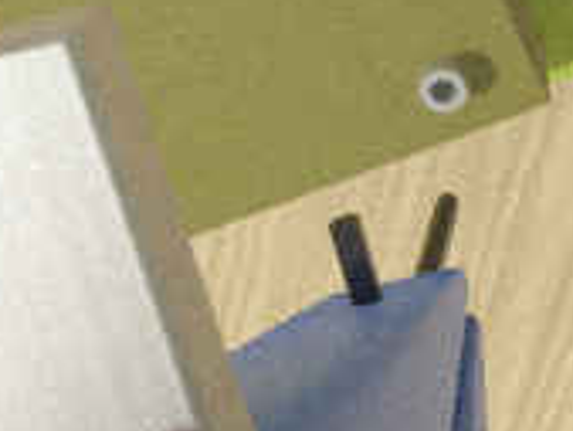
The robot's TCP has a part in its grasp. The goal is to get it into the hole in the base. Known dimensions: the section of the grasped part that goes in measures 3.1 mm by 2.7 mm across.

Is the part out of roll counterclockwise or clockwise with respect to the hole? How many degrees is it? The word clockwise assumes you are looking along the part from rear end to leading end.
Can't tell exactly from this view: somewhere between 17° clockwise and 23° counterclockwise. A closer look or another angle would help.

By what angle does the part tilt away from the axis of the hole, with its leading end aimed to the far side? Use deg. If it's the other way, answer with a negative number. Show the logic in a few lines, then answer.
If it were straight, the part would be seen about 30° from end-on
It's seen about 21° from end-on
Its rear end leans 30 - 21 = 9° to the near side, so its leading end points to the far side
Answer: 9

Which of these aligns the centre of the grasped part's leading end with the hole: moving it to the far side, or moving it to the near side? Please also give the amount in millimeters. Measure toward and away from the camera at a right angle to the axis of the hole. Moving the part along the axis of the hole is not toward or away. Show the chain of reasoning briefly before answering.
Leading end at [448, 203], hole at [443, 91]
Gap along the axis ≈ 27.4 mm
Pushed straight in, it lands at [452, 108]
Its miss has a component of 16.6 px to the far side
Scale that way ≈ 6.27 px/mm
Offset = 16.6 / 6.27 = 2.6 mm
Answer: near side, 2.6 mm

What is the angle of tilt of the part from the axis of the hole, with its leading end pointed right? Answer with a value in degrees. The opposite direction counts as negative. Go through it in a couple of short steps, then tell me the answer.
Leading end at [448, 203]
20 mm back along its center line: [432, 263]
If it were straight, that would be at [444, 288]
The difference has a component of 14.0 px left
At about 8.67 px/mm, that's 14.0 / 8.67 = 1.6 mm
Its rear end leans asin(1.6 / 20) = 5° that way, so its leading end points right
Answer: 5
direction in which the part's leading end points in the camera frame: [0.00, -0.31, 0.95]
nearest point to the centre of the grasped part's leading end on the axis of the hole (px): [438, 184]
